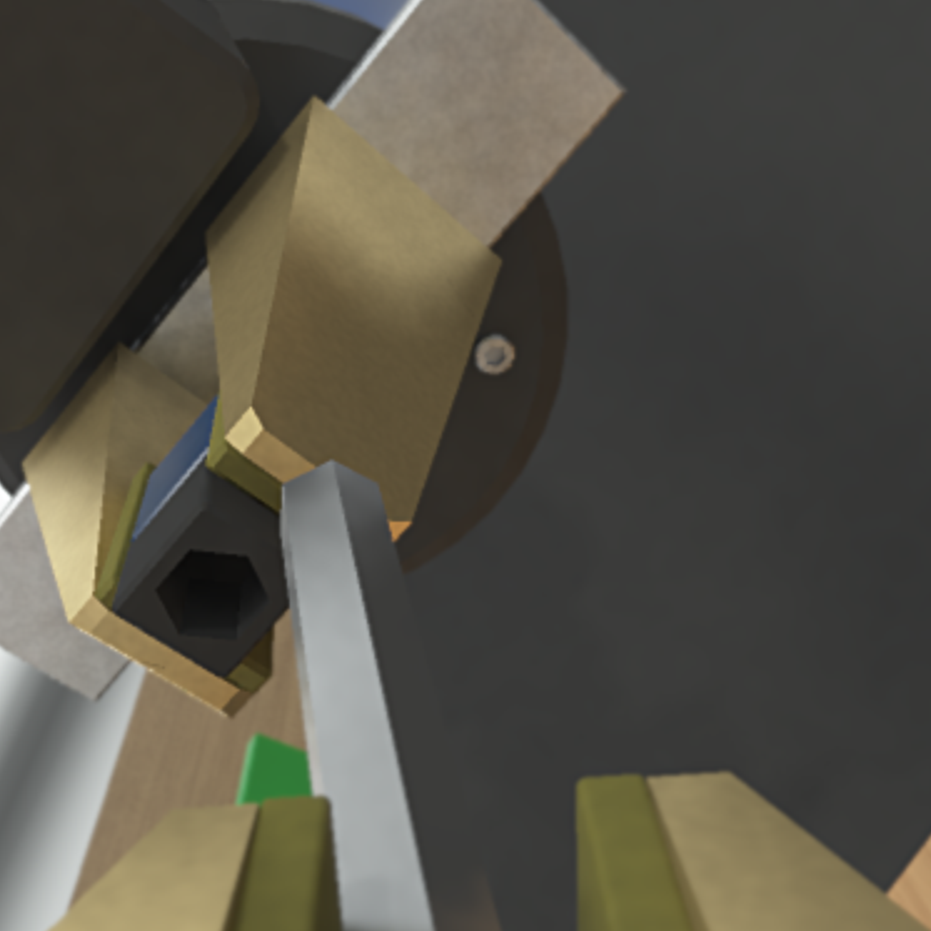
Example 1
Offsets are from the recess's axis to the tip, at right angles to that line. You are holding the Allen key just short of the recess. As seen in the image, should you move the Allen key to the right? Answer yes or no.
No
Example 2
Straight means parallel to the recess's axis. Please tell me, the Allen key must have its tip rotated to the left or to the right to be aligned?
To the right.
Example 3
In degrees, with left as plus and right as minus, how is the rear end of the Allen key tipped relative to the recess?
-5°
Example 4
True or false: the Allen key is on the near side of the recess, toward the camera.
True
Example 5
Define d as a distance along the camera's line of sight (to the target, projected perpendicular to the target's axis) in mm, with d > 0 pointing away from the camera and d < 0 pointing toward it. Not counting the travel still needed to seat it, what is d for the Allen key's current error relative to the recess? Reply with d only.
-9.1
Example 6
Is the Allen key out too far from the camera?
No
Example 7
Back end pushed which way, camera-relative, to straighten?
Toward the camera.
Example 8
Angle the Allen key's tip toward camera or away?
away
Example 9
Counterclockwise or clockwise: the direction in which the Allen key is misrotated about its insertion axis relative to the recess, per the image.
clockwise
